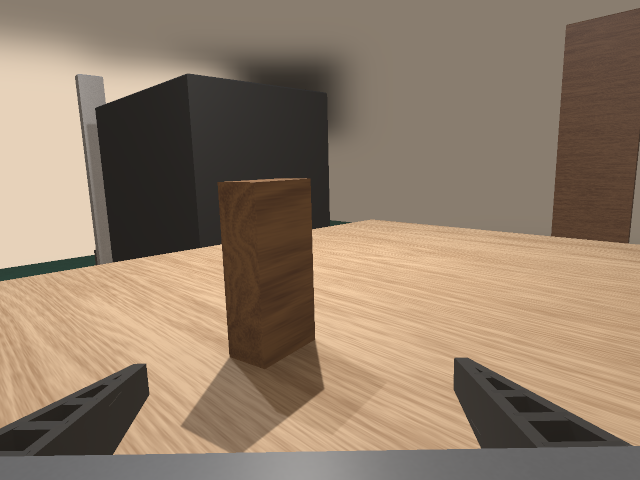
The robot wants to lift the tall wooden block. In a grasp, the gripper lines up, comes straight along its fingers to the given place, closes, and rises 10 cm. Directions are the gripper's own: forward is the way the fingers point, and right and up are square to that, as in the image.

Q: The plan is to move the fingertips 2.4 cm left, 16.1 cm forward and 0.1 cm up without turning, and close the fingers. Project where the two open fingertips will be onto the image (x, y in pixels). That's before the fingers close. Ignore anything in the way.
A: (206, 267) and (352, 263)

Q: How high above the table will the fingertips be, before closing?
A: 6.3 cm

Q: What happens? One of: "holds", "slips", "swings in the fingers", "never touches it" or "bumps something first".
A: holds

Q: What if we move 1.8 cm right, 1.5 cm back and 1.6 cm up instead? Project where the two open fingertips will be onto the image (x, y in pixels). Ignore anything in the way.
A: (181, 354) and (531, 347)

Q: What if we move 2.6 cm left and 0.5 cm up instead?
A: (70, 366) and (376, 360)
